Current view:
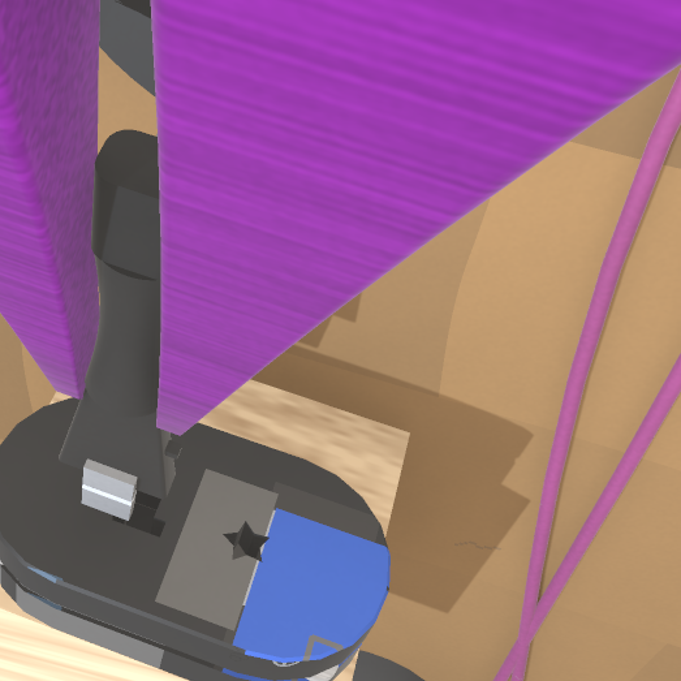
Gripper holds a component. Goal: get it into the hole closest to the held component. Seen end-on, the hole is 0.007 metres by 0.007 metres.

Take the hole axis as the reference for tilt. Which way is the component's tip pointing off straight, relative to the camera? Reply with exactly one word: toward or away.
away
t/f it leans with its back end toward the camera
true
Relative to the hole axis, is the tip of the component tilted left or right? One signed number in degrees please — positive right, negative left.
0
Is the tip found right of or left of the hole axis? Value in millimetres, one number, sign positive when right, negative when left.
-3.9
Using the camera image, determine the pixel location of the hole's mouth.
(143, 505)
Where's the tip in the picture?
(114, 491)
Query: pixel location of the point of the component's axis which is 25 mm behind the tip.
(126, 388)
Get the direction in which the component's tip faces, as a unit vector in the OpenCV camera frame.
[-0.08, 0.54, 0.84]
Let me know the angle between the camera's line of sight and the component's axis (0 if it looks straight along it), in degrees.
25
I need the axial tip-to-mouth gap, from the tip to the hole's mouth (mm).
3.2
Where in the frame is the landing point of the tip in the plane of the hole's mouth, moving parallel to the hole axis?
(112, 505)
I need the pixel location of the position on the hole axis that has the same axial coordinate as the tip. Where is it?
(145, 492)
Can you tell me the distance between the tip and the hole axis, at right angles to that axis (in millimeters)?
3.9
